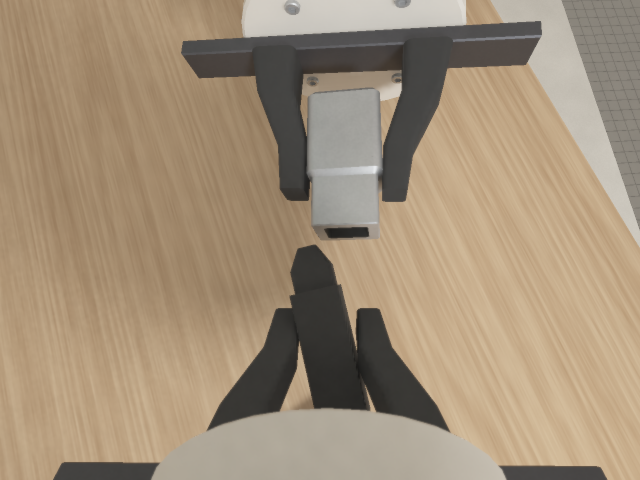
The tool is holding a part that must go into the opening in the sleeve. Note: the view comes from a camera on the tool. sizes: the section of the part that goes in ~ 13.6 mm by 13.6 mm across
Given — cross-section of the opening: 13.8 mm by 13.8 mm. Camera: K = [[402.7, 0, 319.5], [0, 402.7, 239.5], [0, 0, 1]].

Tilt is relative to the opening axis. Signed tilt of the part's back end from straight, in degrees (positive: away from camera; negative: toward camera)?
+6°
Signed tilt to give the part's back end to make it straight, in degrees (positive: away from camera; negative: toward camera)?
-6°
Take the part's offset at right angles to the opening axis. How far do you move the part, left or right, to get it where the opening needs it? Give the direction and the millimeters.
13 mm right
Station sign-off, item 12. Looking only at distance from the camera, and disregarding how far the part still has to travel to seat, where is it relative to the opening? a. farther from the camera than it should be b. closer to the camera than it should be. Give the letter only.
a
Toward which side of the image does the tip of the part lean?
Left
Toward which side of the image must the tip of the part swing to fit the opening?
Right
